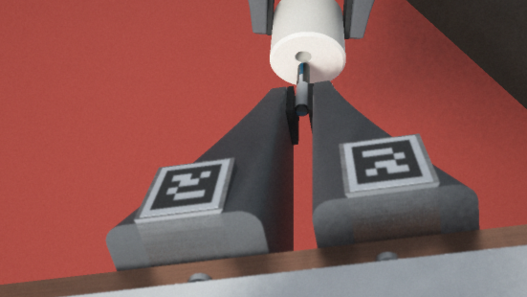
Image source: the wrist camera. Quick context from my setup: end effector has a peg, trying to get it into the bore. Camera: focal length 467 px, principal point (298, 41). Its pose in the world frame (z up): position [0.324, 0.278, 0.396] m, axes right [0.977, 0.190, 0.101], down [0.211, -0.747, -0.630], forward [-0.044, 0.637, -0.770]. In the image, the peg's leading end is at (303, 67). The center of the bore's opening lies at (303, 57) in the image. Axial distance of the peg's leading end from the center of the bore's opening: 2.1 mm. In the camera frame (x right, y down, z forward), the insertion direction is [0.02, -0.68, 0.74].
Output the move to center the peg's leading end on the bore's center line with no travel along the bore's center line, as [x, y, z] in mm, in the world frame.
[-0.7, 0.4, 3.4]
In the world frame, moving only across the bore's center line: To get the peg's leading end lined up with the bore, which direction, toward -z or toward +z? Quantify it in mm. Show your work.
Move to the right ≈ -0.3 mm, along [0.98, 0.17, 0.10]
Move further from the camera ≈ -3.4 mm, along [0.12, -0.12, -0.99]
z: -0.3 × 0.1 + -3.4 × -0.99 = 3.3 mm
Answer: +z, 3.3 mm
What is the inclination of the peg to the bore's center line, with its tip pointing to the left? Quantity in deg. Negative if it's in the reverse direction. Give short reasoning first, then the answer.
Tip at (303, 67)
30 mm back along its center line: (302, 105)
If it were straight, that would be at (302, 128)
The difference has a component of 1.0 px to the left
At about 2.89 px/mm, that's 1.0 / 2.89 = 0.3 mm
Its back end leans asin(0.3 / 30) = 1° that way, so its tip points to the right
Answer: -1
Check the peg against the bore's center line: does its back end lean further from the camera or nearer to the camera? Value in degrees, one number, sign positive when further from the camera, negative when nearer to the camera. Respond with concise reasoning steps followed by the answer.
Tip at (303, 67)
30 mm back along its center line: (302, 105)
If it were straight, that would be at (302, 128)
The difference has a component of 18.9 px nearer to the camera
At about 1.82 px/mm, that's 18.9 / 1.82 = 10.4 mm
Its back end leans asin(10.4 / 30) = 20° that way, so its tip points further from the camera
Answer: -20
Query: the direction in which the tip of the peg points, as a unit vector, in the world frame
[-0.09, 0.88, -0.47]
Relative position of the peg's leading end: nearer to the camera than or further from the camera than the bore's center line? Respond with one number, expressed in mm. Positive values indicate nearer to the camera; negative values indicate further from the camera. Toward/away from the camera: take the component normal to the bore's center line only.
-3.4
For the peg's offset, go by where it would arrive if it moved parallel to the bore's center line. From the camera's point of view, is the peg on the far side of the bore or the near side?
The far side
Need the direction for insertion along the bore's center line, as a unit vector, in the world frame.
[-0.15, 0.98, -0.14]
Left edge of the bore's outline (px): (295, 57)
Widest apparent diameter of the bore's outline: 16 px
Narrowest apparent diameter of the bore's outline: 11 px
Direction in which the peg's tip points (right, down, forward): [0.03, -0.38, 0.93]
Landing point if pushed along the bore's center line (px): (303, 63)
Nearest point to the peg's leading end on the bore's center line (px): (303, 61)
